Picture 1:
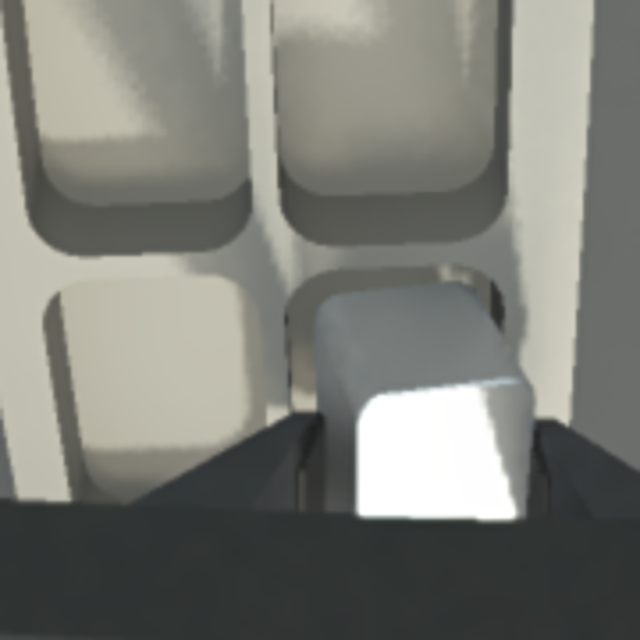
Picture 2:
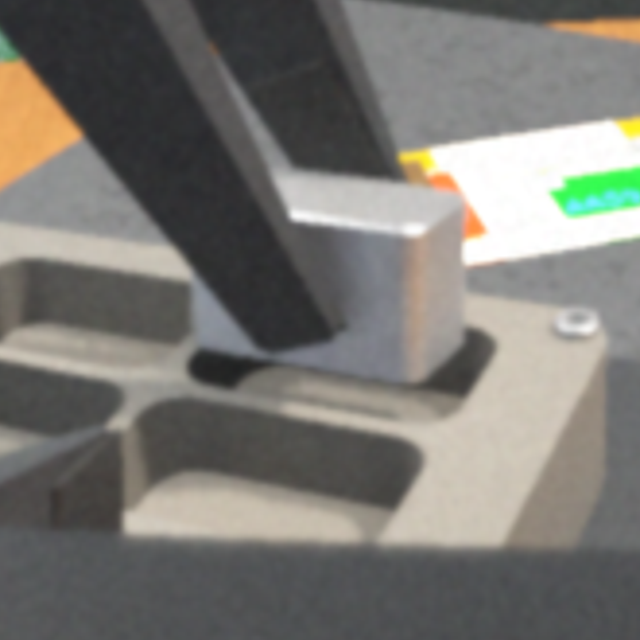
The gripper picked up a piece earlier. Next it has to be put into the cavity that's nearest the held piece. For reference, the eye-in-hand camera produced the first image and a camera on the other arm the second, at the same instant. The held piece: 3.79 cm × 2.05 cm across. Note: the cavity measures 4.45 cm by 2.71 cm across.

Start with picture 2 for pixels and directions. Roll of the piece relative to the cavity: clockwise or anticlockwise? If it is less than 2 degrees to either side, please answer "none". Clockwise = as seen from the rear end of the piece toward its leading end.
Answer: none
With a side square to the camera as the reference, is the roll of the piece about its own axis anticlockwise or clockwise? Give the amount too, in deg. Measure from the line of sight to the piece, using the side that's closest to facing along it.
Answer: 26 degrees clockwise
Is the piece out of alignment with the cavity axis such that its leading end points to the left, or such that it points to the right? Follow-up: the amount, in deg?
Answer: 4 degrees left
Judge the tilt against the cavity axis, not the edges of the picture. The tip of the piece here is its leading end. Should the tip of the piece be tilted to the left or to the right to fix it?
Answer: The tip should be tilted to the right.
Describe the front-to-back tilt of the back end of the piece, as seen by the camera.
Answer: Leaning away from the camera
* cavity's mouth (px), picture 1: [396, 417]
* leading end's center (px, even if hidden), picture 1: [395, 415]
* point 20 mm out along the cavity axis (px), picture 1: [407, 514]
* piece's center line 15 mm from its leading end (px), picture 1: [426, 484]
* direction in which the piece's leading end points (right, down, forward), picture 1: [-0.26, -0.50, 0.83]
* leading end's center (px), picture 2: [328, 342]
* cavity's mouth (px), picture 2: [340, 355]
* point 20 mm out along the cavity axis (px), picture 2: [330, 238]
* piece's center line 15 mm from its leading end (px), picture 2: [327, 247]
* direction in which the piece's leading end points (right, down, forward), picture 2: [-0.02, 0.93, 0.38]
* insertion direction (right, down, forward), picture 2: [0.04, 0.85, 0.53]
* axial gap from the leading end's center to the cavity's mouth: 2.1 mm
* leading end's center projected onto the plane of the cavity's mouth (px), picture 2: [329, 354]
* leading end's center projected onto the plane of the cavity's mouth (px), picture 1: [394, 406]
